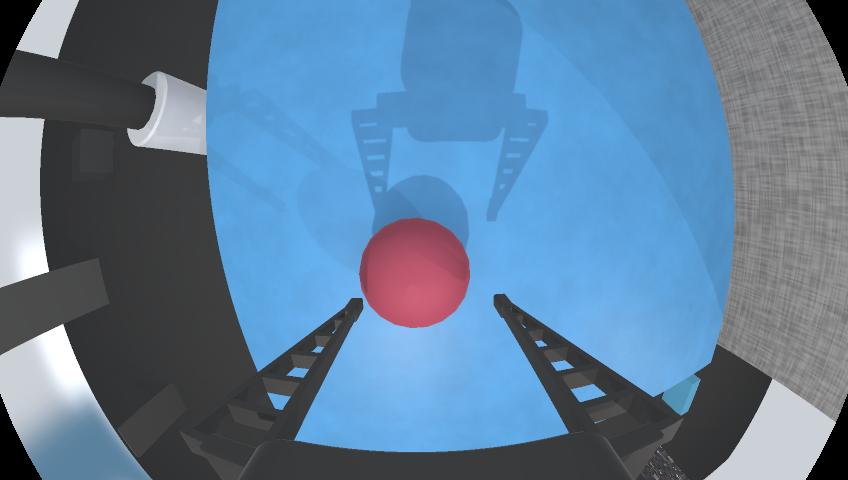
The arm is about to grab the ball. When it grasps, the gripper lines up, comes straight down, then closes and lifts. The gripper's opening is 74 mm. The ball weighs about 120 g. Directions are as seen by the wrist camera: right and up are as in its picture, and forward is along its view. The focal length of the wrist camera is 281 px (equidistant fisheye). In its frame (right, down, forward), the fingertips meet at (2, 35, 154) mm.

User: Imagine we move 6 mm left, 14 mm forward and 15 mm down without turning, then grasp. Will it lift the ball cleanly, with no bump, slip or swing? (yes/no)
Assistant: no

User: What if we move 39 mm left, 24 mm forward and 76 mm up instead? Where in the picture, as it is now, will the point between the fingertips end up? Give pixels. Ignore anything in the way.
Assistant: (367, 178)

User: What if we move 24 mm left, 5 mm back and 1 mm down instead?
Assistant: (385, 306)

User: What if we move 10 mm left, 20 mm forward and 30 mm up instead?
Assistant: (412, 248)

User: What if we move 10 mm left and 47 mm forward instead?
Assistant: (413, 288)

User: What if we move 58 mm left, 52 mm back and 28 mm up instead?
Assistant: (285, 256)

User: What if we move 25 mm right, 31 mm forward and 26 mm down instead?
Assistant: (463, 328)

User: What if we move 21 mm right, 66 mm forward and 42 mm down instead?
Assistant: (452, 334)
